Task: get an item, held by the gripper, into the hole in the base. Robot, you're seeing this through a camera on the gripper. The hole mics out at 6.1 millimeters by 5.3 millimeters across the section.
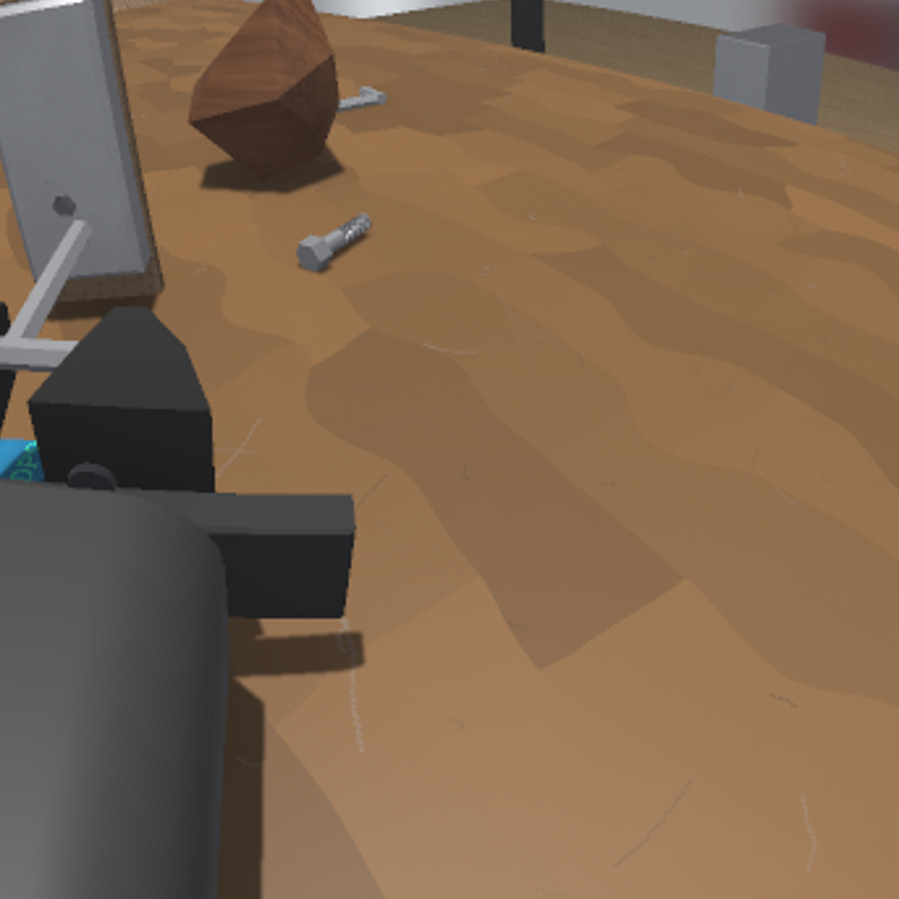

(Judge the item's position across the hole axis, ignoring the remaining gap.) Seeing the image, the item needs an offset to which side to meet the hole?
The left
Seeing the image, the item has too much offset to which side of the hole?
The right
